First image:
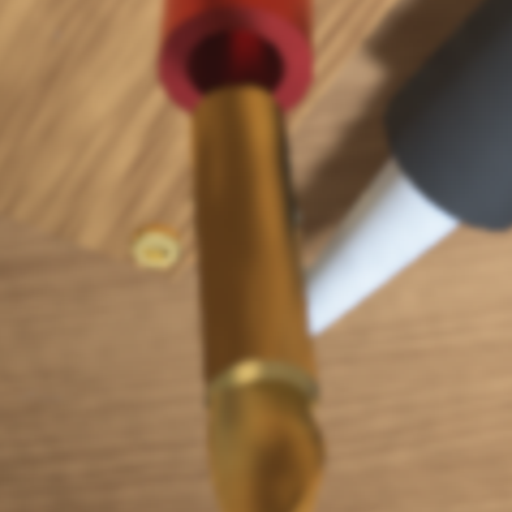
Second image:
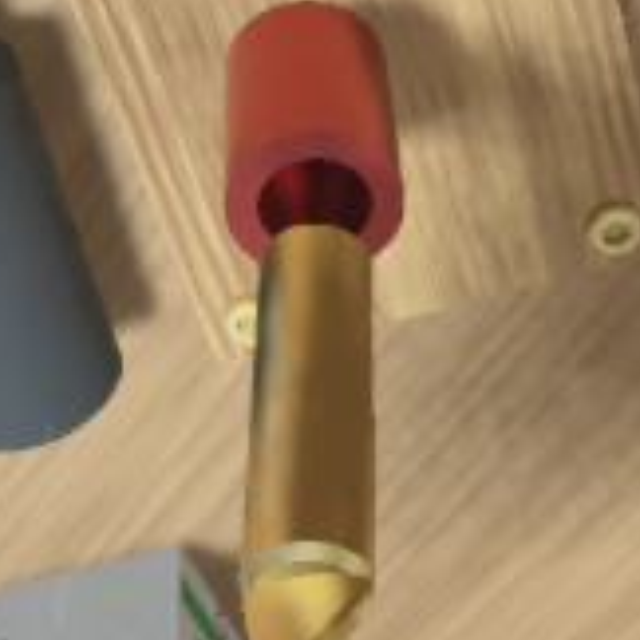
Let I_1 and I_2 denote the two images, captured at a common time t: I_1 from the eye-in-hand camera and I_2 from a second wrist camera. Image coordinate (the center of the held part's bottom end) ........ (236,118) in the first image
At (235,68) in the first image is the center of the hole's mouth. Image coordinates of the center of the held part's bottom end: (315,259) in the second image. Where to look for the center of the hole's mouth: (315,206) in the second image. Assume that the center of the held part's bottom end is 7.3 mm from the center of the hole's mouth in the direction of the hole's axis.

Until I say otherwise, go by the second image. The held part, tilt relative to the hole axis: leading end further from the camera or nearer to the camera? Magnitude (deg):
nearer, 3.5 deg

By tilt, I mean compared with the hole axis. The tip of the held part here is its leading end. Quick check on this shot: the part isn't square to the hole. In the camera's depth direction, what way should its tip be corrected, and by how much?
Away from the camera, 3.5°

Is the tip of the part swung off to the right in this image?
Yes.

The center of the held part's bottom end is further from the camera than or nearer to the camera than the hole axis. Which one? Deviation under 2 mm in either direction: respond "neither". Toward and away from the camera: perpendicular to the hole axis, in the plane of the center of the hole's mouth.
neither
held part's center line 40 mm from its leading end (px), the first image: (268,456)
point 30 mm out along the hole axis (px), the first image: (226,293)
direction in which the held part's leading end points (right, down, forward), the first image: [-0.09, -0.62, 0.78]
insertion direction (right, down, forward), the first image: [0.00, -0.63, 0.78]
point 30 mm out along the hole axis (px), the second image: (331,444)
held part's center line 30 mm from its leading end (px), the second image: (309,536)
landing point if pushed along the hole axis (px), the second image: (312,208)
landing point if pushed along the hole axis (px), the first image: (238,68)

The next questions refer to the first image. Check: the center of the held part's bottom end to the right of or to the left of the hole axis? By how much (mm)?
0 mm
